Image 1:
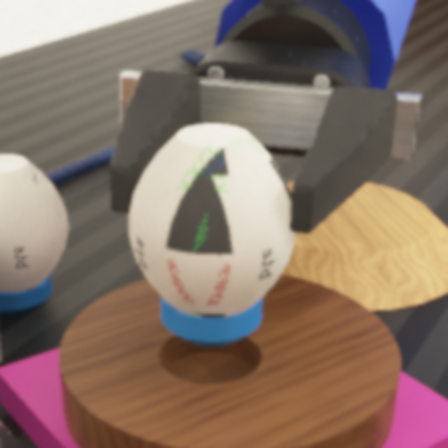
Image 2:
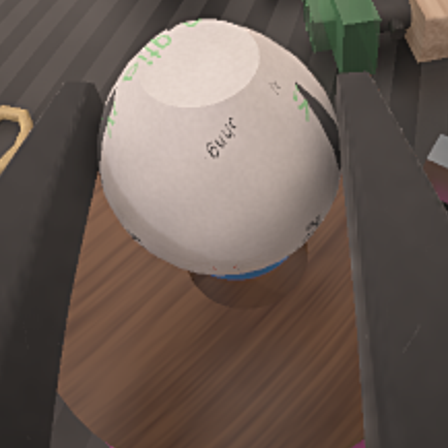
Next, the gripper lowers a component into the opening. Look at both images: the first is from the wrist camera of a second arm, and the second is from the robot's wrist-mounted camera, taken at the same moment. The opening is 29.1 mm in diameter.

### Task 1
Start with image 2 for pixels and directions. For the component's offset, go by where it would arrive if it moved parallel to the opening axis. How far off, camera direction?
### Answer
1.5 mm too far from the camera.

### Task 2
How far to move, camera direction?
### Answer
1.5 mm toward the camera.
